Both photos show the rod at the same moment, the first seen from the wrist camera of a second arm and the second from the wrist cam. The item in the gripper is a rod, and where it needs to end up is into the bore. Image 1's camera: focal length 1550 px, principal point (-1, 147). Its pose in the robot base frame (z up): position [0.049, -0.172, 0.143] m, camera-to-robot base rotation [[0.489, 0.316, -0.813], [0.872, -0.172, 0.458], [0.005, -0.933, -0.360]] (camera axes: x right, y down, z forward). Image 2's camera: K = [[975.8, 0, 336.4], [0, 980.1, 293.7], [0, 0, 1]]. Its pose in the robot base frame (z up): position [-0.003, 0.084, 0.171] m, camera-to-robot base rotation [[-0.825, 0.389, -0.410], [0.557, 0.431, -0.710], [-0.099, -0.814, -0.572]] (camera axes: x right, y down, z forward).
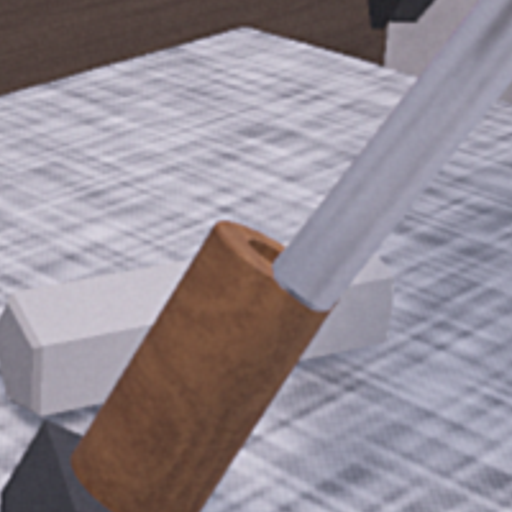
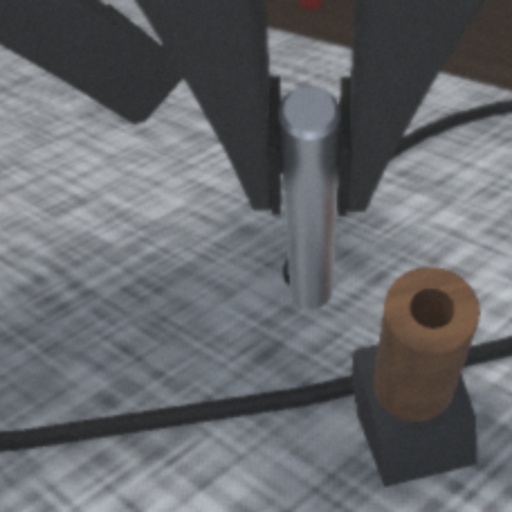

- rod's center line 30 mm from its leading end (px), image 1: (454, 92)
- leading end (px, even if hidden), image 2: (311, 290)
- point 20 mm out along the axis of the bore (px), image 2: (444, 260)
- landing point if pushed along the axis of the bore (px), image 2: (311, 297)
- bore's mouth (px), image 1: (277, 258)
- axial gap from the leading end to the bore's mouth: 0.0032 m
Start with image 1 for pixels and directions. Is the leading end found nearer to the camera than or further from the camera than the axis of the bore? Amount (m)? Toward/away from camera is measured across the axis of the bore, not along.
nearer, 0.0243 m
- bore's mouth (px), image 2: (432, 308)
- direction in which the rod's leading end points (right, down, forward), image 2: [-0.02, 0.37, 0.93]
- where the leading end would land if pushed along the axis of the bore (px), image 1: (283, 313)
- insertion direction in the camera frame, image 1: [-0.48, 0.84, 0.25]
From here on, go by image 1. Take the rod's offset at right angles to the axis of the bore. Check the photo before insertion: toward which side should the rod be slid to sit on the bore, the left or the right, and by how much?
The left, 4.3 mm
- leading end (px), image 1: (297, 292)
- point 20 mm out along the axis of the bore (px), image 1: (356, 134)
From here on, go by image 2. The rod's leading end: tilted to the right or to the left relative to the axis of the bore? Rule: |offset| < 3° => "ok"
ok
